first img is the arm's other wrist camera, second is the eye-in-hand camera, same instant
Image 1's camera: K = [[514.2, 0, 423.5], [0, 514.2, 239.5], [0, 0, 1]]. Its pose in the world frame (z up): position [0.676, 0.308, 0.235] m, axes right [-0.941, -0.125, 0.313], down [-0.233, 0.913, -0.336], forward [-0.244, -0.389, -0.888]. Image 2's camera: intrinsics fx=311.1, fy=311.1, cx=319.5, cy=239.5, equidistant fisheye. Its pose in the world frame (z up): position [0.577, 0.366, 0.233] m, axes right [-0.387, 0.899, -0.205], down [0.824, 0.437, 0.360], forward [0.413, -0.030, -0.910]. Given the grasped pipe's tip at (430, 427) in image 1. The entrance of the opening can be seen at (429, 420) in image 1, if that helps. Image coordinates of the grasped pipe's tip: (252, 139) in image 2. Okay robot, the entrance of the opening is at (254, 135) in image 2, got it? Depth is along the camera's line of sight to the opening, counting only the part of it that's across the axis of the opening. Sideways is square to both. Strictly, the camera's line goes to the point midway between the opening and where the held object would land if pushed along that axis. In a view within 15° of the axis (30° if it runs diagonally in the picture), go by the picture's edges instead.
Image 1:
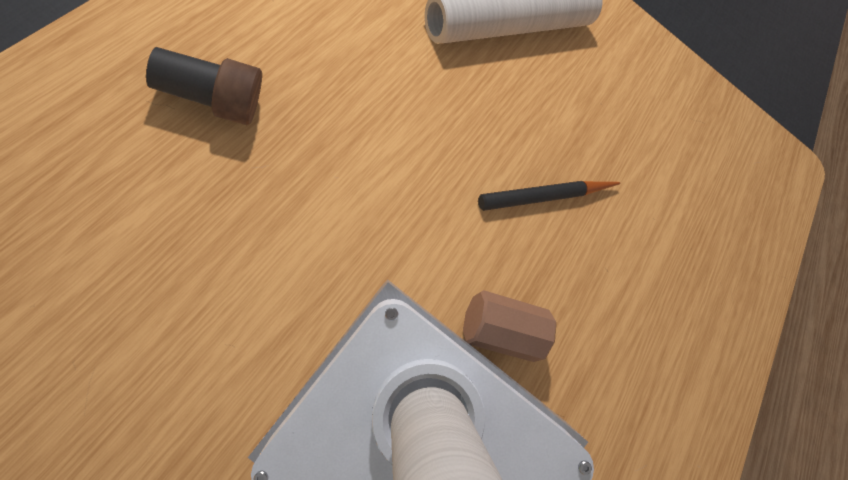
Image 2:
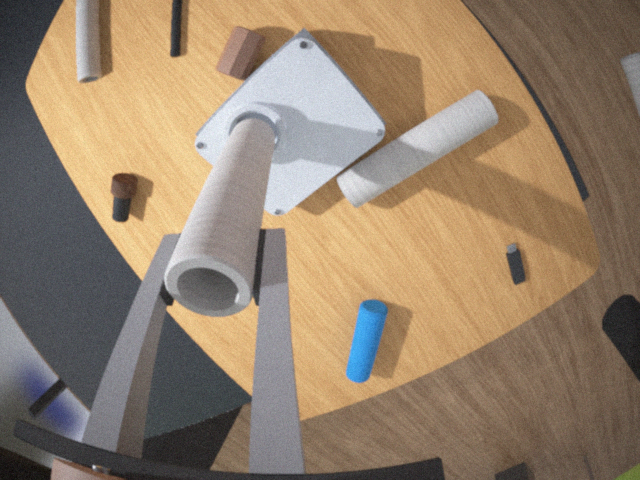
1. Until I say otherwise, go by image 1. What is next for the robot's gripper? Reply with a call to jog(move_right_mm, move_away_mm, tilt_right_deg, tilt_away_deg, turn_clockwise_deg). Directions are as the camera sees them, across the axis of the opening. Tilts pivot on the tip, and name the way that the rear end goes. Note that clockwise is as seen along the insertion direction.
jog(0.2, 0.0, 0, -1, 0)
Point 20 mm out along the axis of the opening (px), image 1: (434, 440)
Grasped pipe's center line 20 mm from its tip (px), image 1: (436, 449)
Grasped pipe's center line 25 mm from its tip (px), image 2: (247, 155)
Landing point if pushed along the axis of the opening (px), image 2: (254, 135)
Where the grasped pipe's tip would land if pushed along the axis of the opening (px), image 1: (428, 420)
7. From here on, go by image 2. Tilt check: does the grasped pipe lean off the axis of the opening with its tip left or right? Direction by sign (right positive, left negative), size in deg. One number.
-1
